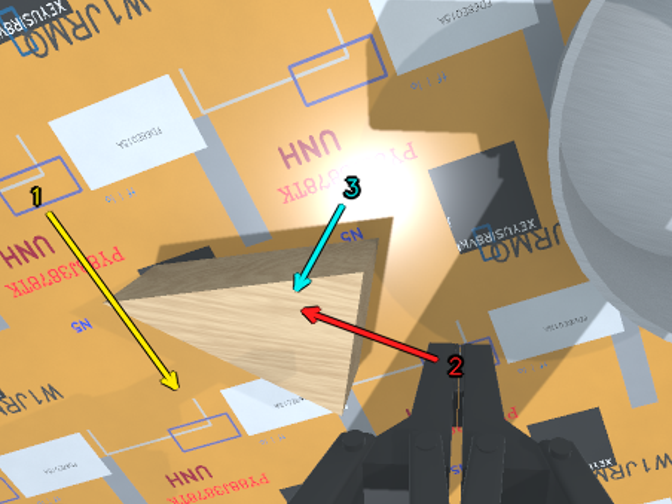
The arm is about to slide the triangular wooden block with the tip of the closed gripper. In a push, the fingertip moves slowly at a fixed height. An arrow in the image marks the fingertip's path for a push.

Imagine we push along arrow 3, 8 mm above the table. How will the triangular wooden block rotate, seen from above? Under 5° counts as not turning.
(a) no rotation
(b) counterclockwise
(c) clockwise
c
